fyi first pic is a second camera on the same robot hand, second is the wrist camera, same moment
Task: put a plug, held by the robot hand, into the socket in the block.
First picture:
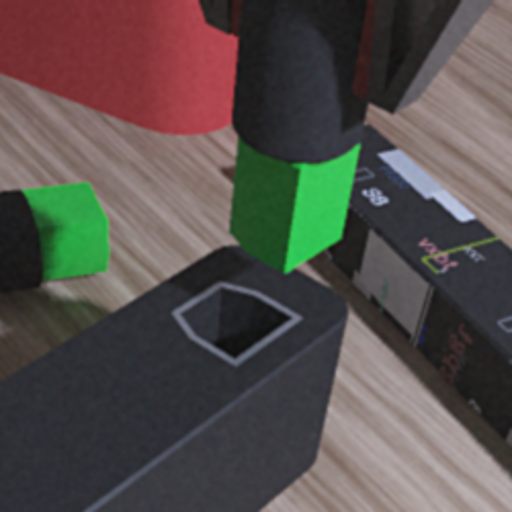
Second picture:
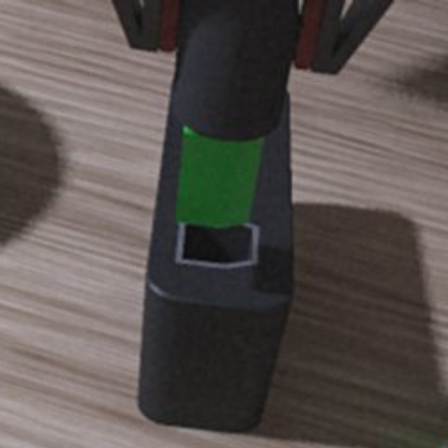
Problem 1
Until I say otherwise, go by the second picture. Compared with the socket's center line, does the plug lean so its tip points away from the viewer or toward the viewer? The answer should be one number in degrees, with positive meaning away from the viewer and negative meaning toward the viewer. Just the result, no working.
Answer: 1.4
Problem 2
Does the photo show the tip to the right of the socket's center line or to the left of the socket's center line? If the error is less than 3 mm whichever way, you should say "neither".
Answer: neither
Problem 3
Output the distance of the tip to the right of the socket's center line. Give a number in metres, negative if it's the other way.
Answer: -0.0017
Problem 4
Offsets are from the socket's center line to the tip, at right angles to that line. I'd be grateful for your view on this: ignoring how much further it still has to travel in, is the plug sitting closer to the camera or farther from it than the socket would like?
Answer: closer
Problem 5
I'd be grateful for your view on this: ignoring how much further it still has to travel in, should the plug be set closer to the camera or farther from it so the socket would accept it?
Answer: farther
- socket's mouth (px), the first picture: [232, 319]
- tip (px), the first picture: [280, 239]
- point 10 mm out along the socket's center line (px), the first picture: [238, 251]
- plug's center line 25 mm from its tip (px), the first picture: [313, 17]
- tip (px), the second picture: [213, 203]
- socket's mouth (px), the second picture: [218, 240]
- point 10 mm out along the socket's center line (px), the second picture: [227, 181]
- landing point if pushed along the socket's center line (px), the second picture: [205, 261]
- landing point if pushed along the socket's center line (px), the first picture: [271, 306]
